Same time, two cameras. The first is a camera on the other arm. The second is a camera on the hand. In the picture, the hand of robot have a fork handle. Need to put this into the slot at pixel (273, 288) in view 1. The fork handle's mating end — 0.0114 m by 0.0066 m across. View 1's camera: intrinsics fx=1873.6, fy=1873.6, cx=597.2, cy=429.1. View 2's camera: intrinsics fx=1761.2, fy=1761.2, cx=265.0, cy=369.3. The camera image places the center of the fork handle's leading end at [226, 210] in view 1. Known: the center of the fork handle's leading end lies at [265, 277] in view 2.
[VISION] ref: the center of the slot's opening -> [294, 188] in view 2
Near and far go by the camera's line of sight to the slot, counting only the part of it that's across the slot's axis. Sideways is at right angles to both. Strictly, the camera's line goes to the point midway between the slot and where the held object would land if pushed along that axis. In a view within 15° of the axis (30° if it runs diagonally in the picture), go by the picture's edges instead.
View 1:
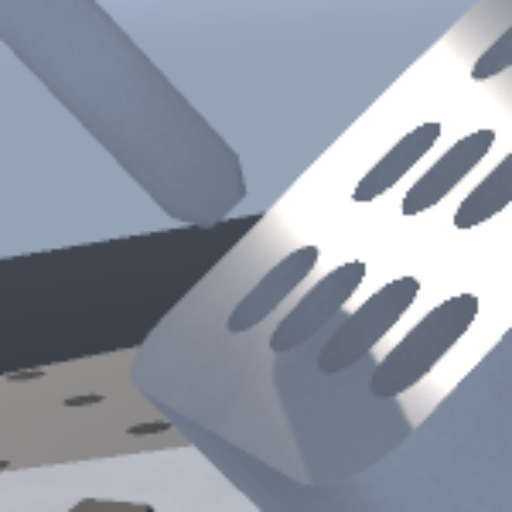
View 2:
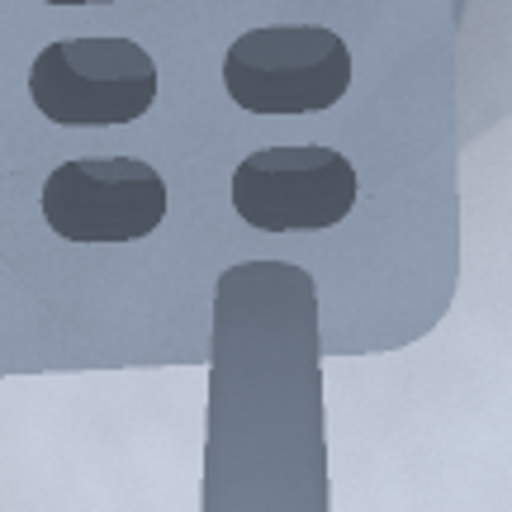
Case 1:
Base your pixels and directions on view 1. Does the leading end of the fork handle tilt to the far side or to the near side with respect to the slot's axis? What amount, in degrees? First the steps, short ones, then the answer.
If it were straight, the fork handle would be seen about 72° from end-on
It's seen about 79° from end-on
Its back end leans 79 - 72 = 7° to the far side, so its leading end points to the near side
Final answer: 7 degrees to the near side
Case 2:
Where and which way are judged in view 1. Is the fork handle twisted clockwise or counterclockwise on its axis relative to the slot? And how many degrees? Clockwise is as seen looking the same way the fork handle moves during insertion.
3 degrees clockwise
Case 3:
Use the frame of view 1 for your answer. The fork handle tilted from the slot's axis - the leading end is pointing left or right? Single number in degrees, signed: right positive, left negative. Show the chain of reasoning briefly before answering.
Leading end at [226, 210]
30 mm back along its center line: [51, 22]
If it were straight, that would be at [56, 23]
The difference has a component of 3.1 px left
At about 8.58 px/mm, that's 3.1 / 8.58 = 0.4 mm
Its back end leans asin(0.4 / 30) = 1° that way, so its leading end points right
Final answer: 1
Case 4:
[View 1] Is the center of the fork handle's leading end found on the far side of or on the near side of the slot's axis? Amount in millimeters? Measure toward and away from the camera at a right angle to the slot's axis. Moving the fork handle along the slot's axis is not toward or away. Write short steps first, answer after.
View 1: leading end at [226, 210], slot at [273, 288]
View 2: leading end at [265, 277], slot at [294, 188]
Let g be the gap along the axis, d the offset away from view 1's camera, and s the offset to the right in view 1
s ≈ 2.3 mm
In view 1 it looks 10.9 mm out along the axis: 0.94 g + 0.35 d = 10.9
In view 2 it looks 9.7 mm out along the axis: 0.21 g + 0.95 d - 0.22 s = 9.7
Solving: g = 8.3 mm, d = 8.9 mm
Final answer: 8.9 mm to the far side
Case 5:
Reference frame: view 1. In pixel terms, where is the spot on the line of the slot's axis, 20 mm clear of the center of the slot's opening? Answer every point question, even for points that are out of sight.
[162, 169]
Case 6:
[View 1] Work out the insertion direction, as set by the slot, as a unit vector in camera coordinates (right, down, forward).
[0.55, 0.66, 0.51]
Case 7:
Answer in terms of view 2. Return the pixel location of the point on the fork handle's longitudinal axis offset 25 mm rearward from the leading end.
[265, 371]
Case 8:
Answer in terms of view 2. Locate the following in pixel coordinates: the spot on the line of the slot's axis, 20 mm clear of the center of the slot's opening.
[297, 228]
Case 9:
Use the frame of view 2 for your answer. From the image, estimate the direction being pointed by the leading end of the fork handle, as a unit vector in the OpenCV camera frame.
[0.00, -0.43, 0.90]
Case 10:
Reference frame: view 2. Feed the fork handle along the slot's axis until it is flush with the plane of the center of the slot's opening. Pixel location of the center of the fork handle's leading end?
[265, 259]
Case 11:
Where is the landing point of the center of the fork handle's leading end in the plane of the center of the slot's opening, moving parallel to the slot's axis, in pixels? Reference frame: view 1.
[269, 257]
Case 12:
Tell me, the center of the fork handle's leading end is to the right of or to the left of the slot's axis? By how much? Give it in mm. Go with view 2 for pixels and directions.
3.4 mm left
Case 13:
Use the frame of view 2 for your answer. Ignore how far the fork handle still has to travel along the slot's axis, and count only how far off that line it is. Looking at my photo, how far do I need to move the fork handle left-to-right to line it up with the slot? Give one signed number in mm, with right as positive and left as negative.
+3.4 mm
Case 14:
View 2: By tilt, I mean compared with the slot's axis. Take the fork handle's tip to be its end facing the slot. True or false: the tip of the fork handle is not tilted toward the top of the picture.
False
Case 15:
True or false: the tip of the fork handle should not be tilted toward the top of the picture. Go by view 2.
True
